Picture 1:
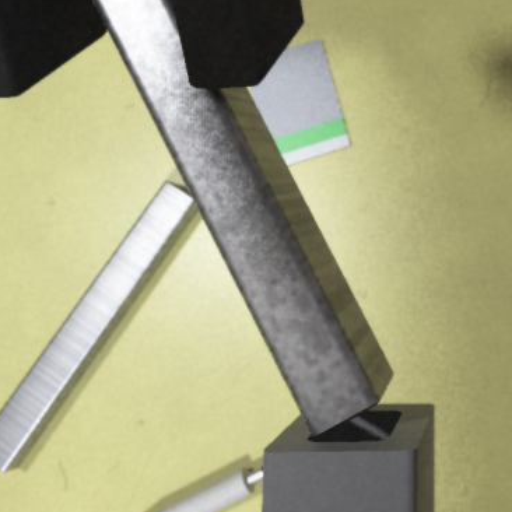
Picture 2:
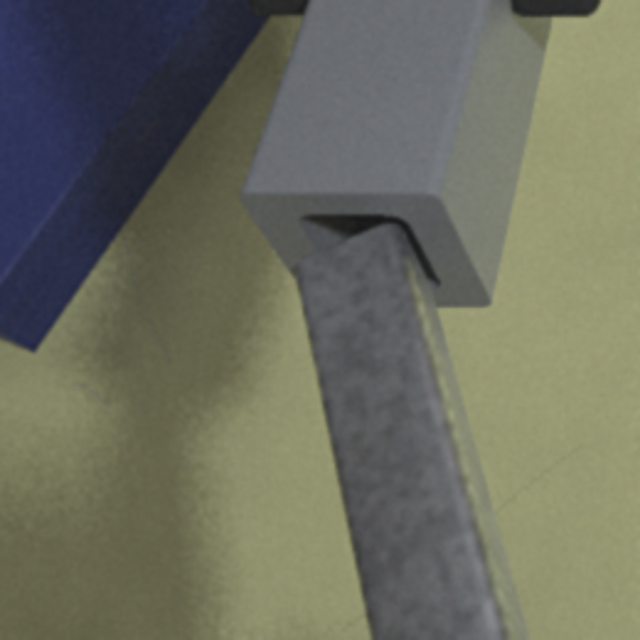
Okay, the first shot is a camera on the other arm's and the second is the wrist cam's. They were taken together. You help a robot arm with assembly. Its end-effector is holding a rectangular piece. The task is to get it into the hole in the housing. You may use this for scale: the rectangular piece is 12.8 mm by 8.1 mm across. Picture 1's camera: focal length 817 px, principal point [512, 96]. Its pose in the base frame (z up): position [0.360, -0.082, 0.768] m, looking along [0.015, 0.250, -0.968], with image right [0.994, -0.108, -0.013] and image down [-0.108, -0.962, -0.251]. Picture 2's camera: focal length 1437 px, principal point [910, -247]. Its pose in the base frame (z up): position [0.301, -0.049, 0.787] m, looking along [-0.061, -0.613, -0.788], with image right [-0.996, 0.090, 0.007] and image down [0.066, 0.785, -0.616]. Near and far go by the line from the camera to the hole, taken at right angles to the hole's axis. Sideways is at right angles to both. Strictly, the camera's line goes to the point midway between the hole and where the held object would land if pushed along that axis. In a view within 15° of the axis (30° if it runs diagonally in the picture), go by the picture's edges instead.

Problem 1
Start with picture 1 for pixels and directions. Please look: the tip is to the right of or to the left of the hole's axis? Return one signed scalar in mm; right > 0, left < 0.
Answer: -0.1

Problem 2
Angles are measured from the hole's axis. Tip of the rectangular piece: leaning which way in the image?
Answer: Right

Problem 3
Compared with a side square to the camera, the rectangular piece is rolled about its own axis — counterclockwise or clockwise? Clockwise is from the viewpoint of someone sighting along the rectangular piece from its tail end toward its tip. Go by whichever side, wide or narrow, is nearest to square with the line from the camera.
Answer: Clockwise
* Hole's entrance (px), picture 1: [357, 425]
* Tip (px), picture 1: [356, 405]
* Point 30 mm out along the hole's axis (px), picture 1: [361, 156]
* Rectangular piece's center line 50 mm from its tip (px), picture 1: [158, 16]
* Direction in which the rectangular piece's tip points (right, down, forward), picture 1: [0.47, 0.88, -0.07]
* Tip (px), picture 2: [365, 278]
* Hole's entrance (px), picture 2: [372, 253]
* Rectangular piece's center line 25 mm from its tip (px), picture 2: [441, 585]
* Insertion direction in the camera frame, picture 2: [0.01, -0.71, 0.70]
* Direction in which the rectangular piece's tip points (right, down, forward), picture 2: [-0.46, -0.59, 0.66]
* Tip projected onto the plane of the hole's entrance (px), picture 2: [372, 252]
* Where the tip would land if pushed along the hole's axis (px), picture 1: [356, 425]

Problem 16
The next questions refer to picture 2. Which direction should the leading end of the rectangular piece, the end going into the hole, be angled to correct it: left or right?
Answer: right

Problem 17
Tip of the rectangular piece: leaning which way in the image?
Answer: Left

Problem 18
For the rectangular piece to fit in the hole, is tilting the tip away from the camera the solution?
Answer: No

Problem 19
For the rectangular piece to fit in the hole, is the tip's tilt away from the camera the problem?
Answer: Yes
